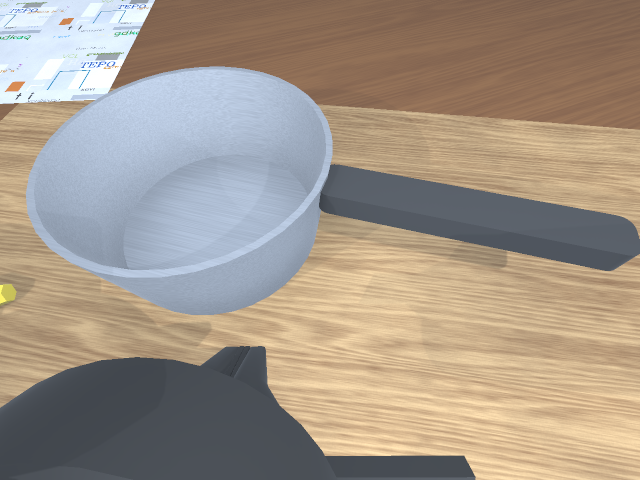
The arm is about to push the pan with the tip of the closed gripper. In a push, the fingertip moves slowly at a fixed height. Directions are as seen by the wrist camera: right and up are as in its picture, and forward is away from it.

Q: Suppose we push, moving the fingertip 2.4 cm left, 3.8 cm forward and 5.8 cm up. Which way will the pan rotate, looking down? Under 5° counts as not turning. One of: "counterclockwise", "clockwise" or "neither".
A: neither

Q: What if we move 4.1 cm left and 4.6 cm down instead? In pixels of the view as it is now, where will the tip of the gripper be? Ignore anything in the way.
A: (136, 471)

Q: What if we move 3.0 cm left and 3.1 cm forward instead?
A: (196, 327)

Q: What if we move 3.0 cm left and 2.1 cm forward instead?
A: (188, 334)

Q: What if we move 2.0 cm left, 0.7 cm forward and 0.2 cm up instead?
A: (198, 339)
